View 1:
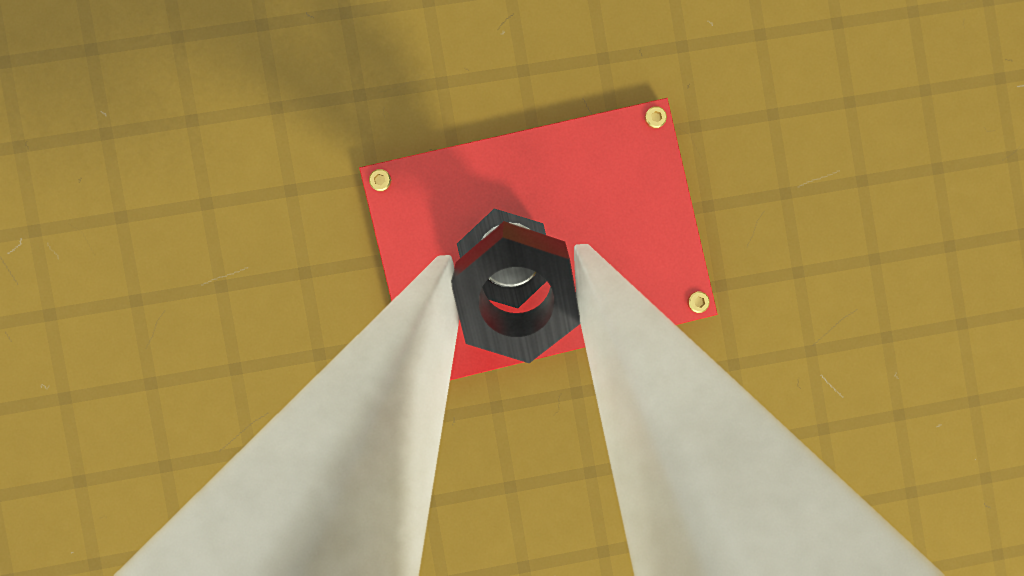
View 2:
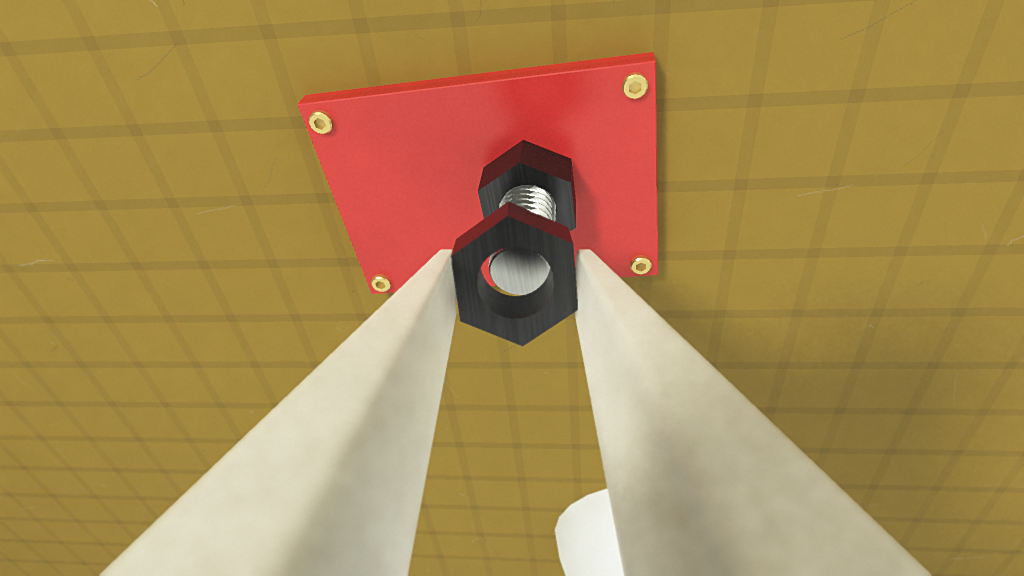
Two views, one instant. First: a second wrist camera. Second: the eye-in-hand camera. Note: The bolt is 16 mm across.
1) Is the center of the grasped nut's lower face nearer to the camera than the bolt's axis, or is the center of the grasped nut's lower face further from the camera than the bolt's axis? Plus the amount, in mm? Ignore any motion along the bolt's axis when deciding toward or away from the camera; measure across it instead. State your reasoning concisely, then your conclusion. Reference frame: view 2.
Leading end at (515, 263), bolt at (519, 272)
Gap along the axis ≈ 4.8 mm
Pushed straight on, it lands at (517, 251)
Its miss has a component of 20.9 px nearer to the camera
Scale that way ≈ 3.28 px/mm
Offset = 20.9 / 3.28 = 6.4 mm
Final answer: 6.4 mm nearer

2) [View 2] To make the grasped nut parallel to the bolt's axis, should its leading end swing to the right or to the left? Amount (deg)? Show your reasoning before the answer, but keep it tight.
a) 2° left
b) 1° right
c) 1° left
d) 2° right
Leading end at (515, 263)
10 mm back along its center line: (515, 277)
If it were straight, that would be at (511, 291)
The difference has a component of 2.0 px to the right
At about 4.58 px/mm, that's 2.0 / 4.58 = 0.4 mm
Its rear end leans asin(0.4 / 10) = 2° that way, so its leading end points to the left
Final answer: d

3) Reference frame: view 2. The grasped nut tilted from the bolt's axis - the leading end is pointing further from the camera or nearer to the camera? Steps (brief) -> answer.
Leading end at (515, 263)
10 mm back along its center line: (515, 277)
If it were straight, that would be at (511, 291)
The difference has a component of 11.9 px nearer to the camera
At about 3.51 px/mm, that's 11.9 / 3.51 = 3.4 mm
Its rear end leans asin(3.4 / 10) = 20° that way, so its leading end points further from the camera
Final answer: further
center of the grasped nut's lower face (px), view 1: (516, 281)
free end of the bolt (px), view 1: (510, 254)
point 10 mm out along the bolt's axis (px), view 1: (512, 252)
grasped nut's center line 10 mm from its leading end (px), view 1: (516, 296)
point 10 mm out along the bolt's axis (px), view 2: (516, 299)
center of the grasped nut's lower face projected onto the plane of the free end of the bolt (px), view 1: (515, 281)
